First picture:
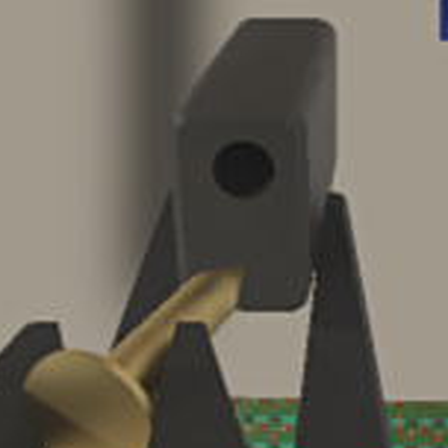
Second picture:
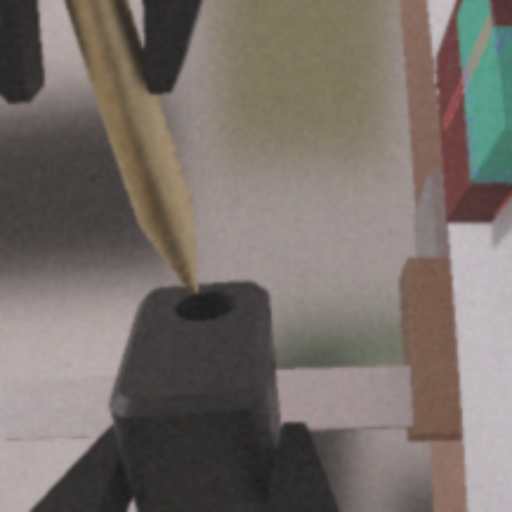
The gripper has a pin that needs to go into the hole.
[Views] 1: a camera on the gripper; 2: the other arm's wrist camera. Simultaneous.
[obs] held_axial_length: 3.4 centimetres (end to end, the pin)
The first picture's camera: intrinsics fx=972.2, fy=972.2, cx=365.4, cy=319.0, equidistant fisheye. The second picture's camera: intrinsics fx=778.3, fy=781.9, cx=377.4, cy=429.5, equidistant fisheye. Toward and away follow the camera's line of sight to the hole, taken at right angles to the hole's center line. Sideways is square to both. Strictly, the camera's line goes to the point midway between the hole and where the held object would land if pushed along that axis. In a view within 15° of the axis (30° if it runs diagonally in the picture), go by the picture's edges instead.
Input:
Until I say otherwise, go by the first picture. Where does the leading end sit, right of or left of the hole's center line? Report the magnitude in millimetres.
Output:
Right, 3.6 mm
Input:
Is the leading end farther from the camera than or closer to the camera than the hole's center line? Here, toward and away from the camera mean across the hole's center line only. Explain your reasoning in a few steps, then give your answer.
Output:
The first picture: leading end at (240, 269), hole at (243, 170)
The second picture: leading end at (194, 292), hole at (205, 305)
Let g be the gap along the axis, d the offset away from the first picture's camera, and s the offset to the right in the first picture
s ≈ 3.6 mm
In the first picture it looks 10.1 mm out along the axis: 0.4 g + 0.91 d - 0.04 s = 10.1
In the second picture it looks 1.5 mm out along the axis: 0.89 g - 0.4 d - 0.22 s = 1.5
Solving: g = 6.4 mm, d = 8.5 mm
Answer: Farther
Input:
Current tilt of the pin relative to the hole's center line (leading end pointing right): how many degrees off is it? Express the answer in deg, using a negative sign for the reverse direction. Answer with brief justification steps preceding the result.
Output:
Leading end at (240, 269)
30 mm back along its center line: (110, 397)
If it were straight, that would be at (185, 434)
The difference has a component of 83.2 px left
At about 11.83 px/mm, that's 83.2 / 11.83 = 7.0 mm
Its back end leans asin(7.0 / 30) = 13° that way, so its leading end points right
Answer: 13
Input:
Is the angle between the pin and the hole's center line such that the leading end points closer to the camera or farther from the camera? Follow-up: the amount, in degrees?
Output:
Farther, 1 degree
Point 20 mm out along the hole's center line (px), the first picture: (210, 250)
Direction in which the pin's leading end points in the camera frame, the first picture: [0.26, -0.40, 0.88]
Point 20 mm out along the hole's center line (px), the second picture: (185, 135)
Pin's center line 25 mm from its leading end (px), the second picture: (112, 51)
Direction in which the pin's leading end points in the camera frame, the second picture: [0.23, 0.82, 0.53]
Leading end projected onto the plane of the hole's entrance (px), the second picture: (201, 346)
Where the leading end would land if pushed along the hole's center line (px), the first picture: (249, 243)
